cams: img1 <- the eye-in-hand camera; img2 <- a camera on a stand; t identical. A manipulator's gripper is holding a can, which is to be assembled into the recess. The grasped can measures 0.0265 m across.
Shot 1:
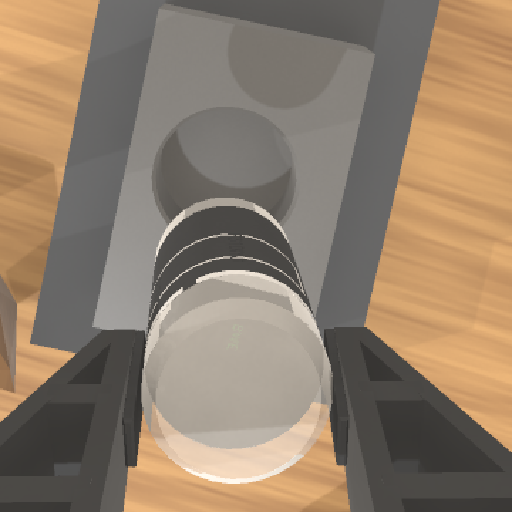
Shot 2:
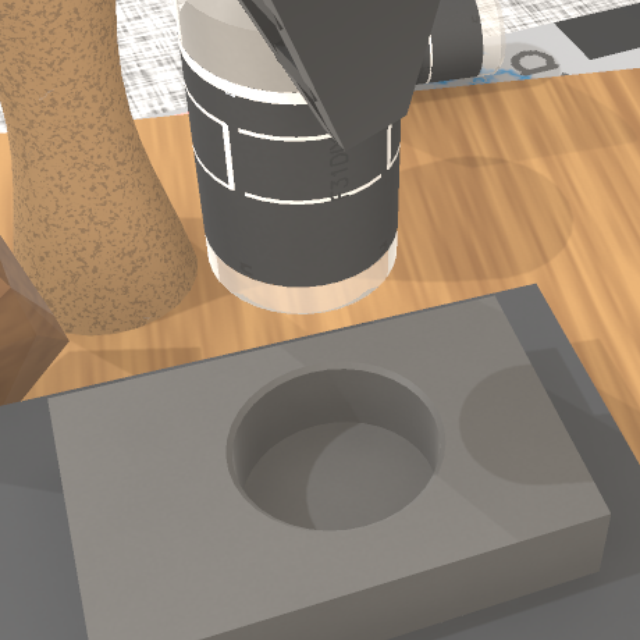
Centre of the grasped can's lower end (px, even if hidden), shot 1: (223, 260)
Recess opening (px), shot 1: (226, 179)
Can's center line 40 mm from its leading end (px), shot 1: (235, 364)
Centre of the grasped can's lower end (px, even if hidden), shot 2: (304, 255)
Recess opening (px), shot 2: (337, 441)
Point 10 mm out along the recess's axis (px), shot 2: (334, 404)
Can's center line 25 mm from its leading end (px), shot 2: (297, 118)
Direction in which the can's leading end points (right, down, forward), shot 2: [-0.12, 0.67, 0.74]
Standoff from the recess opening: 44.7 mm
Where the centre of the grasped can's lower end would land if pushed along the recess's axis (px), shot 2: (320, 447)
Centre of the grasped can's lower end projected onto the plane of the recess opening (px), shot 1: (225, 191)
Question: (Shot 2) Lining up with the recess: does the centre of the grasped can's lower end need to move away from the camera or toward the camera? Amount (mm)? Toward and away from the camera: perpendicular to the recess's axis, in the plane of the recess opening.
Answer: Away, 1.0 mm
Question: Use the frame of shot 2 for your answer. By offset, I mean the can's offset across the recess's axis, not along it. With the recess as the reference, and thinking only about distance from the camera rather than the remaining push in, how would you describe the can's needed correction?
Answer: Further from the camera
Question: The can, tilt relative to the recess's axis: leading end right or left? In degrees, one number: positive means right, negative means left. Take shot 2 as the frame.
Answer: -1.4
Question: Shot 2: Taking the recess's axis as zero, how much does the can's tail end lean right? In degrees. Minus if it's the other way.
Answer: 1.4
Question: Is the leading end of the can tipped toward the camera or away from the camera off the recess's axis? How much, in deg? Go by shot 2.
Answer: Away, 2.6 degrees
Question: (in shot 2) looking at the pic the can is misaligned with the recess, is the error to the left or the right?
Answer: to the left
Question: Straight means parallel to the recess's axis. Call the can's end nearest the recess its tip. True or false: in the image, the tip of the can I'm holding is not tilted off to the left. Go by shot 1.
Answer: False
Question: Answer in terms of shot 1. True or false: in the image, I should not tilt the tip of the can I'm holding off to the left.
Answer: True
